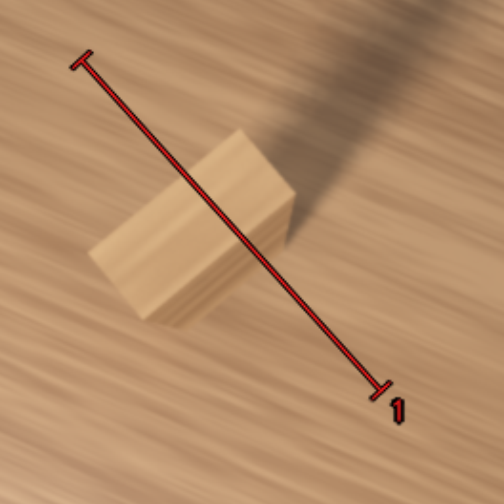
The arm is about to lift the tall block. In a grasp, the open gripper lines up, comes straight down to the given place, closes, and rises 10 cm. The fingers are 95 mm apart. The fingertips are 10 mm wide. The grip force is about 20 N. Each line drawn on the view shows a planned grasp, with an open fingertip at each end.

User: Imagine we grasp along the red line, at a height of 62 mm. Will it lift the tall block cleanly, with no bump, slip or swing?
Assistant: Yes.
